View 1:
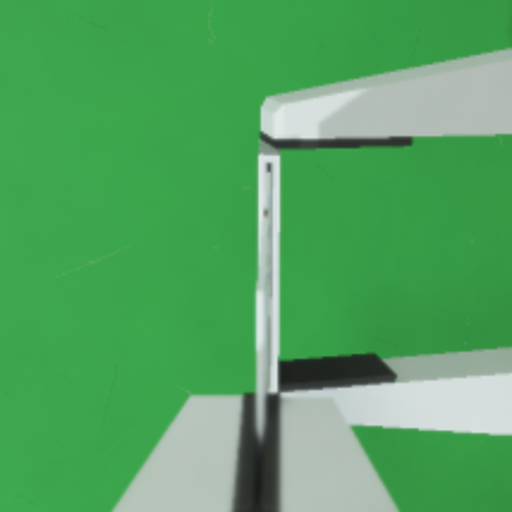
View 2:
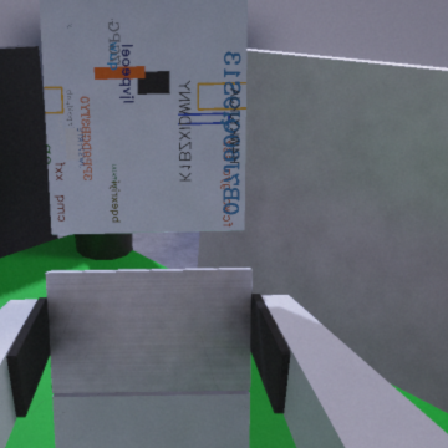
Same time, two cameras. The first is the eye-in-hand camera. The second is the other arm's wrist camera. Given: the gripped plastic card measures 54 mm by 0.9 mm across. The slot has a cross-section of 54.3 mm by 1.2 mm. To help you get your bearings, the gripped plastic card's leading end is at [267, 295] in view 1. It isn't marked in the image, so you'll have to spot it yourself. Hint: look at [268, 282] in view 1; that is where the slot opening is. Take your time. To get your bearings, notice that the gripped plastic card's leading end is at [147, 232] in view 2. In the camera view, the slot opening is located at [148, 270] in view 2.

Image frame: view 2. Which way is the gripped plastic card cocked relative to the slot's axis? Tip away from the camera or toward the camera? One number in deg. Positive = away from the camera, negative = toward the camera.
0.0

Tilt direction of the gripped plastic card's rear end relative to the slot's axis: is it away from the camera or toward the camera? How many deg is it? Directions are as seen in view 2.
0.0 degrees

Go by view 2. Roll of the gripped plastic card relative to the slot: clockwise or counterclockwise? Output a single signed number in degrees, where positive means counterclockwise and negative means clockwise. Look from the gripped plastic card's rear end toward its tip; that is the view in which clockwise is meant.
0.0

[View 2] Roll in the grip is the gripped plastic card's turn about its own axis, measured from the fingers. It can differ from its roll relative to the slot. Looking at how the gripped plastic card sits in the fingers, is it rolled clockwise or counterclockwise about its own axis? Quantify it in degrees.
0.0 degrees

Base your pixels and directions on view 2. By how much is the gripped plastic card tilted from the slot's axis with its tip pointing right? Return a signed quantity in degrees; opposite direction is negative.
0.0

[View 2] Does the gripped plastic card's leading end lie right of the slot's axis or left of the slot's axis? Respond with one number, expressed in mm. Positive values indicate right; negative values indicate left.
0.0

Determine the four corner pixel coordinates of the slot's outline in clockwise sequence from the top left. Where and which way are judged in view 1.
[266, 168], [271, 168], [270, 384], [265, 384]

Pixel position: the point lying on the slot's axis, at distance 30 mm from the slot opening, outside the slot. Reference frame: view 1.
[266, 323]

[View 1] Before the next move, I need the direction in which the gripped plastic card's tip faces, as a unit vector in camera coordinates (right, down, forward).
[0.00, -0.42, 0.91]

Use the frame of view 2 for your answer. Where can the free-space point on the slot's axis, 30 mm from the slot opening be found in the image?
[146, 161]

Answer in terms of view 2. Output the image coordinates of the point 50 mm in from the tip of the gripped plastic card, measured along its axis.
[144, 41]

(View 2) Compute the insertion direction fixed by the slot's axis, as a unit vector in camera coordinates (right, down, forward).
[0.02, 0.99, 0.17]

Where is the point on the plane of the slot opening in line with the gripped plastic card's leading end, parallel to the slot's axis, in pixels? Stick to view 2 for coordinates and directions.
[148, 270]

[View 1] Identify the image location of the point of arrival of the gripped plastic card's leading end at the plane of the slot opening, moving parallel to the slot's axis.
[268, 282]
